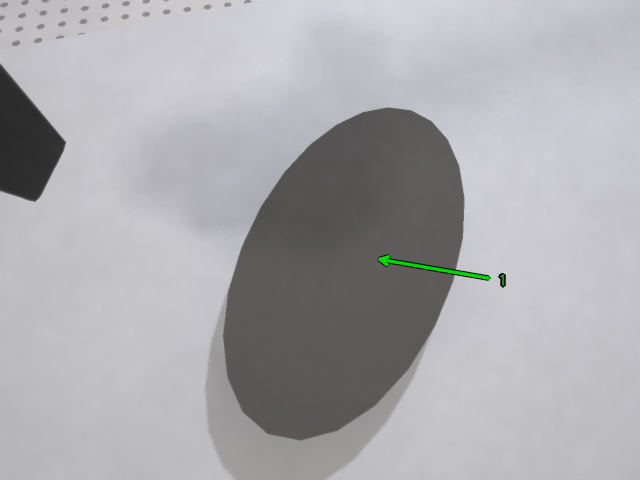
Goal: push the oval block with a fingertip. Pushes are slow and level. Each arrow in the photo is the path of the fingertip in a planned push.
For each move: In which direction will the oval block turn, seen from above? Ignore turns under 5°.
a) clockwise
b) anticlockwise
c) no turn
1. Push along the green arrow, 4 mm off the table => c
